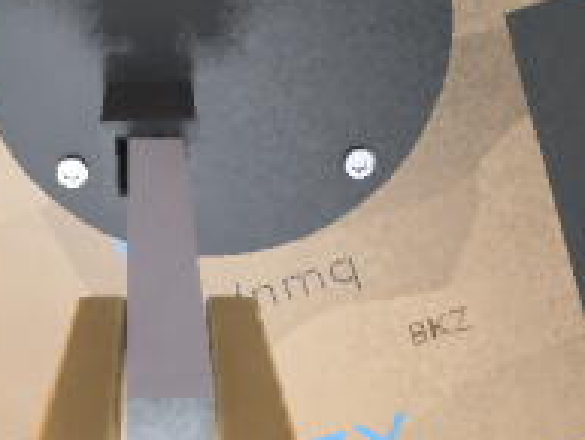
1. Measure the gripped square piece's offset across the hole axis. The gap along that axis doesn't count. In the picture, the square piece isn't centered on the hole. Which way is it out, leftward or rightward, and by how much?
Rightward, 1.1 mm

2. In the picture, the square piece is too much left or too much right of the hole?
Too much right

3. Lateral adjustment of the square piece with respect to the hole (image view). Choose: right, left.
Left
